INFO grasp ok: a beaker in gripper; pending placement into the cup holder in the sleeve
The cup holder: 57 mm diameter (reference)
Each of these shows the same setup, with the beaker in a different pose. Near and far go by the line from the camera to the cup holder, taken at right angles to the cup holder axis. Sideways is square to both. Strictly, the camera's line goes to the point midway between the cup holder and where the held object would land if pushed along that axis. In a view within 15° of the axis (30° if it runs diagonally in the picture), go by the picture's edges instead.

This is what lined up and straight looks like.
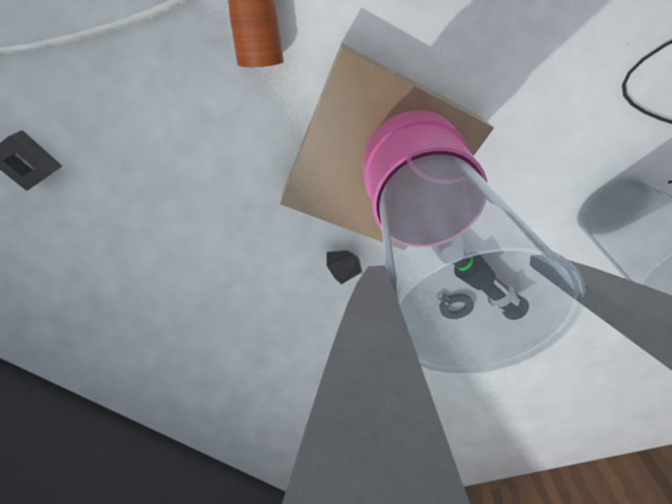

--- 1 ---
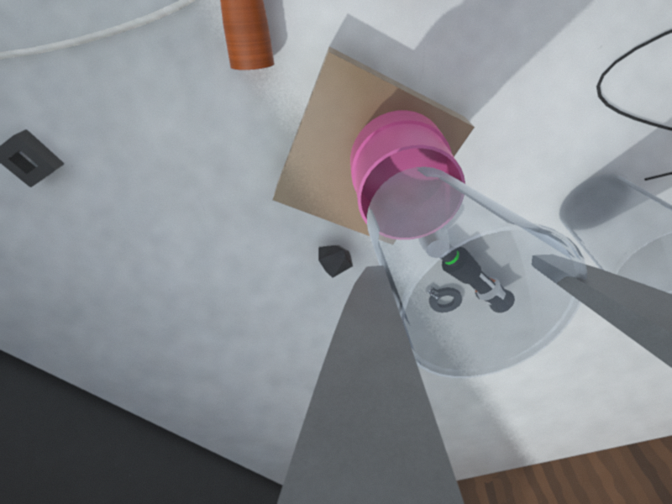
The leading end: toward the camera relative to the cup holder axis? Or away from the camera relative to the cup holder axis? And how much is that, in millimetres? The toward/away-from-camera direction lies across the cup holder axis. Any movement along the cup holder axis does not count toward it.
away, 3.8 mm
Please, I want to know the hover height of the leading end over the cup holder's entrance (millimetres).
13.3 mm

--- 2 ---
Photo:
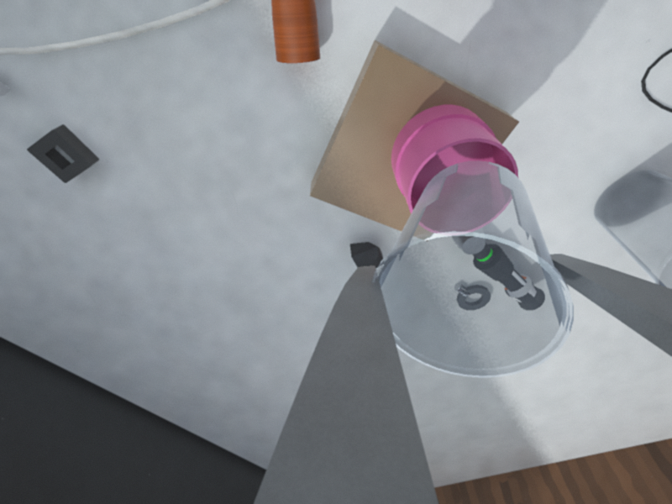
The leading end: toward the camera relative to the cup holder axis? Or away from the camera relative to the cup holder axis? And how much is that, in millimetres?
away, 2.5 mm
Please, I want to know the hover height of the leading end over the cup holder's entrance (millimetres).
15.7 mm

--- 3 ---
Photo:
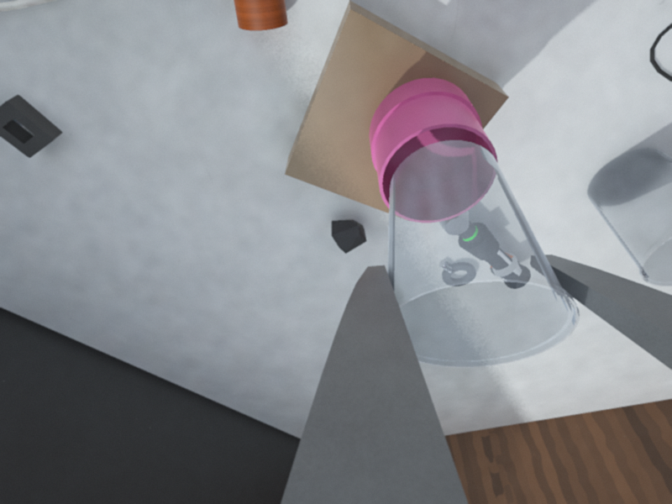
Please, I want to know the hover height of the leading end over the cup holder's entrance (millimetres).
7.1 mm
